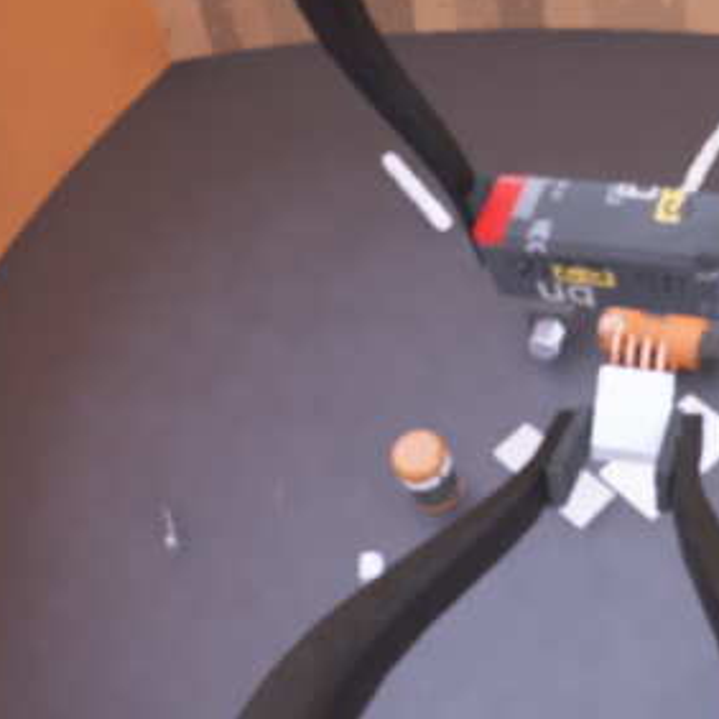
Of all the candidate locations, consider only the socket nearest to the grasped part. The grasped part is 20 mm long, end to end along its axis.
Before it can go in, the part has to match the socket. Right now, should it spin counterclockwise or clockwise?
counterclockwise
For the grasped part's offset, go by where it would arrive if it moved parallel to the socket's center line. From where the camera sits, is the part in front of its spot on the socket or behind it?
behind
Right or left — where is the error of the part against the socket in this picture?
Left
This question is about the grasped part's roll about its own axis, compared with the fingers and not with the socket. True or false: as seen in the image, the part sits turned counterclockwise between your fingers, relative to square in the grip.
False
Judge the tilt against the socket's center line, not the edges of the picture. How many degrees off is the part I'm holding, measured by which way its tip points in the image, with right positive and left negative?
-8°
